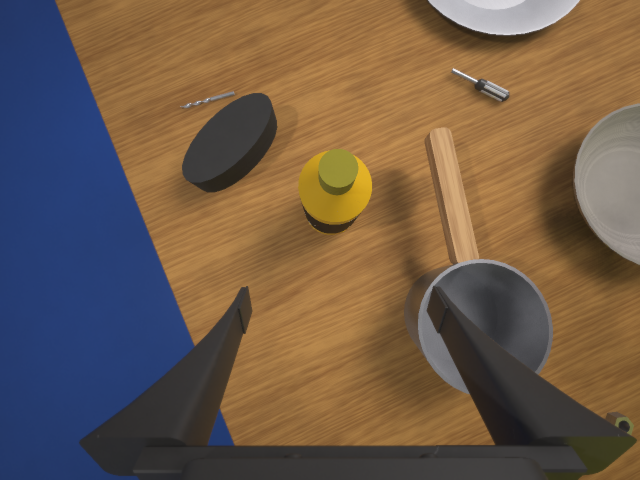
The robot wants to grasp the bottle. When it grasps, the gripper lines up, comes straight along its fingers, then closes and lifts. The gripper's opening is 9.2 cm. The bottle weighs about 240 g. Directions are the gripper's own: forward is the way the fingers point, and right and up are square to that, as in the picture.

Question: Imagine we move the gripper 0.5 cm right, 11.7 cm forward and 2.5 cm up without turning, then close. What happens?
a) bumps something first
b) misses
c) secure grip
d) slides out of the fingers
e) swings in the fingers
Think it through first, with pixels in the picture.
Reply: Open fingertips: [283, 182] and [391, 182]
Their height above the table: 9.5 cm
Way in: clear.
The fingers overlap it by 4.1 cm from their tips.
Width at the pads: 6.2 cm
Once gripped, the pads press on it head-on.
Weight: about 240 g
Center of mass: [332, 197]
The pads can hold that.
Answer: c

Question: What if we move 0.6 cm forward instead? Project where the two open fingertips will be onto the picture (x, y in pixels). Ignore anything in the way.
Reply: [252, 291] and [425, 291]

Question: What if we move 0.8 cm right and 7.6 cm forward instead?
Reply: [283, 230] and [403, 230]

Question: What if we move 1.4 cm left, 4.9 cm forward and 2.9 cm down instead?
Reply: [252, 282] and [378, 282]

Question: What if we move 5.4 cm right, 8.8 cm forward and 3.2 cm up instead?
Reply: [344, 184] and [468, 183]

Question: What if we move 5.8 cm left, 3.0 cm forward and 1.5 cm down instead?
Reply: [174, 284] and [318, 283]

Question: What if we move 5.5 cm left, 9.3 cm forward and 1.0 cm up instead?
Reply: [206, 210] and [321, 209]

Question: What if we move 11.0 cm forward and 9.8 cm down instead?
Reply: [286, 298] and [373, 297]
